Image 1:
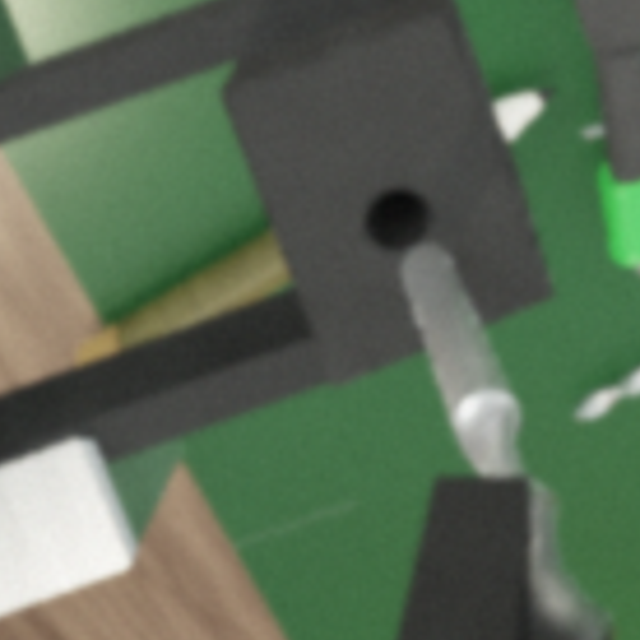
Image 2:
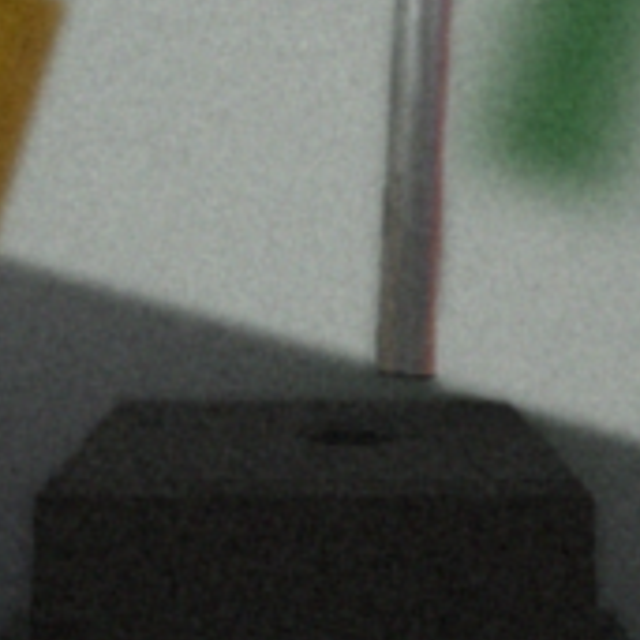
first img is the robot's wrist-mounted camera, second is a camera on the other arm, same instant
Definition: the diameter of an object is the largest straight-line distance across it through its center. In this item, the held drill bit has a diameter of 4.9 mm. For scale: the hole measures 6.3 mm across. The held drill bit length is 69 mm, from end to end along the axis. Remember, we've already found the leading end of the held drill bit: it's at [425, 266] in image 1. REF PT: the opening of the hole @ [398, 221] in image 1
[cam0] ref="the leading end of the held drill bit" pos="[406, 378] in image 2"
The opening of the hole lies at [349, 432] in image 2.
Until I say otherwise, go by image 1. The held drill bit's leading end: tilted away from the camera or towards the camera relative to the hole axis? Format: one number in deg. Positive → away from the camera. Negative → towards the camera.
-1
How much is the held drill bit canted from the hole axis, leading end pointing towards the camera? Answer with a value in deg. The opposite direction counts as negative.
1
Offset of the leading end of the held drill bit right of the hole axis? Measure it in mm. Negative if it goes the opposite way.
2.6
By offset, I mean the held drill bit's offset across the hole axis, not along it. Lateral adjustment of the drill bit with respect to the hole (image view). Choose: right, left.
Left
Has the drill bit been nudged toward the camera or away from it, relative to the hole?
Away from it
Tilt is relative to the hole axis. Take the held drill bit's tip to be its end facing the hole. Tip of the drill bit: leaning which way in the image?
Left
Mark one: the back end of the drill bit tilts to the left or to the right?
right
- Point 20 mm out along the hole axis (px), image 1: [397, 301]
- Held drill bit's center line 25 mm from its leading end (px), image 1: [473, 386]
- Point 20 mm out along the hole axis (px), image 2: [348, 144]
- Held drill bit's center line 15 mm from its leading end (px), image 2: [416, 169]
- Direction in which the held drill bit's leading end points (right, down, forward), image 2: [-0.07, 0.97, -0.22]
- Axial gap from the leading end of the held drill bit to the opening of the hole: 3.4 mm
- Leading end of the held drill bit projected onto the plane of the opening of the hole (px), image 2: [407, 427]
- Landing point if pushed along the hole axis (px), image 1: [425, 253]
